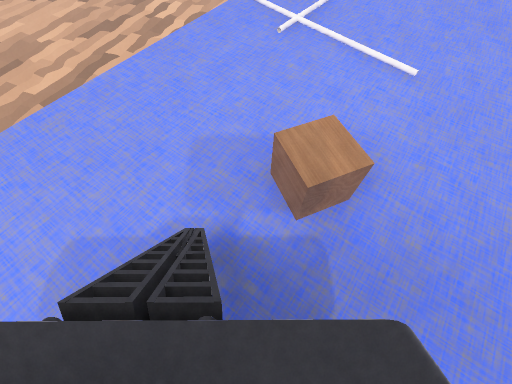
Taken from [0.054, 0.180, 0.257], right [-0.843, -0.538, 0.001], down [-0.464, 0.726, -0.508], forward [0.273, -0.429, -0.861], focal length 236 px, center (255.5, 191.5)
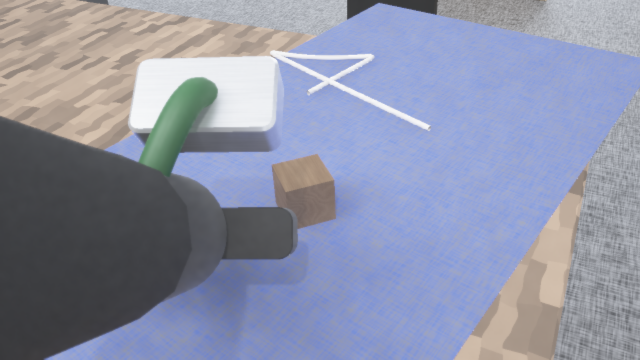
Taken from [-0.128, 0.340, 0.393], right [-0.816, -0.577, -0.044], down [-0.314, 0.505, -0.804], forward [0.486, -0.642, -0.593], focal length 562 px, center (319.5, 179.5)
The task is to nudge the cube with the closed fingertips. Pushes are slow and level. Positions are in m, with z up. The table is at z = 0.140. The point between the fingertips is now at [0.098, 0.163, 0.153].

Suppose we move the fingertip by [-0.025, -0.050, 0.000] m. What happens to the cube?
It slides along with almost no turn.
